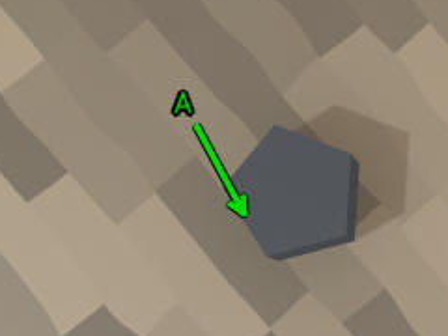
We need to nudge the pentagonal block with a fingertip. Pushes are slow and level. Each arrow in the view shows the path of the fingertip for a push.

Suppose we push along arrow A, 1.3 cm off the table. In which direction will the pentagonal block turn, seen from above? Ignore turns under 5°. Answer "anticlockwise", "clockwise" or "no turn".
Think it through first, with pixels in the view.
The push goes from (196, 126) to (244, 213).
In the view, it goes mostly down.
The center of mass is at (297, 195).
The push's line passes left of the center of mass.
Pushing down, left of the center of mass, turns it counterclockwise.
Answer: anticlockwise
